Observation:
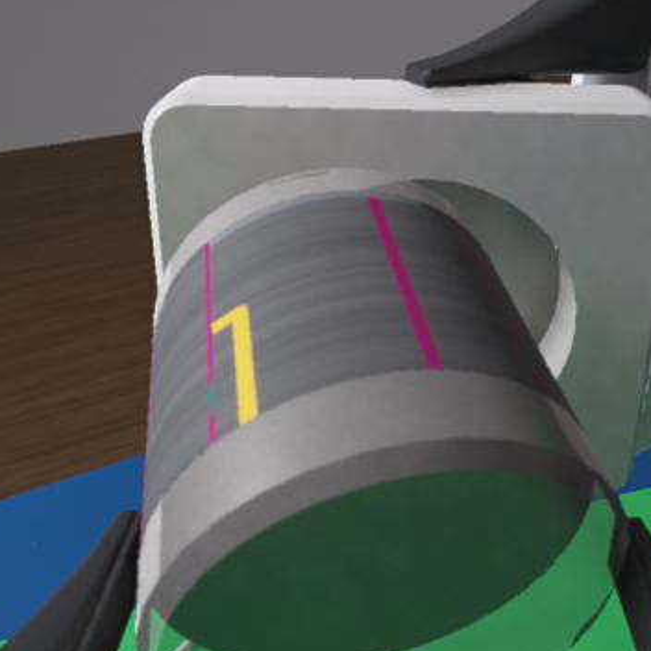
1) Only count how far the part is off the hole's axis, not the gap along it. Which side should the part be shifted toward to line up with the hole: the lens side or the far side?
the far side
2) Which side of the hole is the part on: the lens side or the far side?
the lens side
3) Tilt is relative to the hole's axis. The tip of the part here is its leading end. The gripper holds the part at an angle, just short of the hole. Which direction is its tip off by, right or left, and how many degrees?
Left, 13 degrees
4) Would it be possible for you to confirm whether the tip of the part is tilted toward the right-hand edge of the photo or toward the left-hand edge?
It is tilted toward the left-hand edge.
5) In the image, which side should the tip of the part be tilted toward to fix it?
Right
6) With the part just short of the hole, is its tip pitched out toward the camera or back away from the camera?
Out toward the camera
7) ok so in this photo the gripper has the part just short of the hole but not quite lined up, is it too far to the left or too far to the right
too far to the left
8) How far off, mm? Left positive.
16.4 mm
